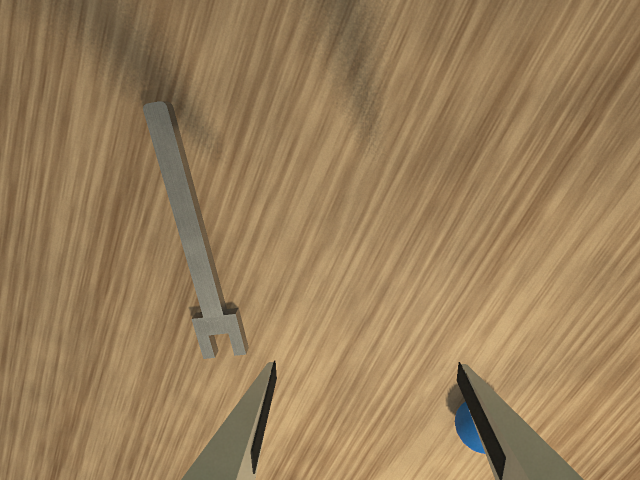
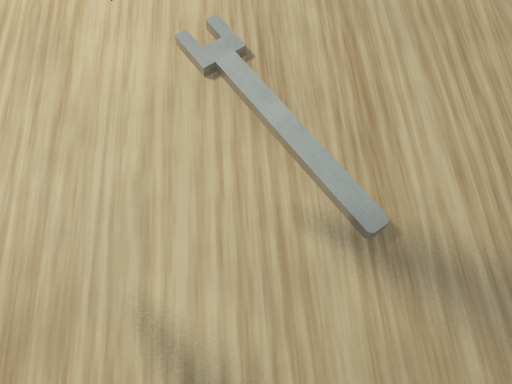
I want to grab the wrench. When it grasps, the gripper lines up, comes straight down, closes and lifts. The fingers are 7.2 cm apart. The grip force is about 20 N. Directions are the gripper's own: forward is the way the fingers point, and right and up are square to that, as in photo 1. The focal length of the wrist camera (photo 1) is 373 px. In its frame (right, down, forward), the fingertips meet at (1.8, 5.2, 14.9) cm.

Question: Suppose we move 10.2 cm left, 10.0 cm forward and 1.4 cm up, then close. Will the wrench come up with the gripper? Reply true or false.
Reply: true

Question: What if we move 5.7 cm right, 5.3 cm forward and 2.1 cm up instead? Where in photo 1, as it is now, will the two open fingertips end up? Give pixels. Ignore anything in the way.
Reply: (401, 269) and (546, 268)
